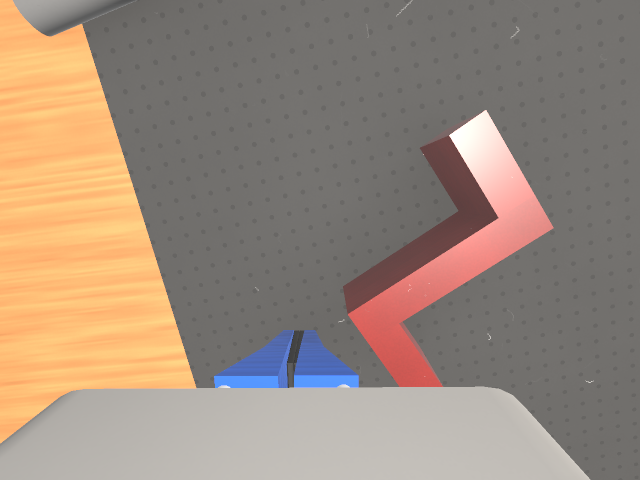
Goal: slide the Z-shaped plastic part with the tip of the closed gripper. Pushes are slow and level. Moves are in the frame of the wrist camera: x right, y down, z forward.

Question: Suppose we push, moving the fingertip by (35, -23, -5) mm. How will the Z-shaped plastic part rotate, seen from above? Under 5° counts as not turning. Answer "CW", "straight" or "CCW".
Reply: straight

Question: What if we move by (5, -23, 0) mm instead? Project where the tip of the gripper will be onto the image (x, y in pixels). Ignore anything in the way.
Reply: (310, 295)

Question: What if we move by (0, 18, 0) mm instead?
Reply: (300, 384)

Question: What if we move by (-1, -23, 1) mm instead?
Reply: (298, 295)

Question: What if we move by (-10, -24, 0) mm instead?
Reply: (277, 292)

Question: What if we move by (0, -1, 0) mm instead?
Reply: (300, 342)
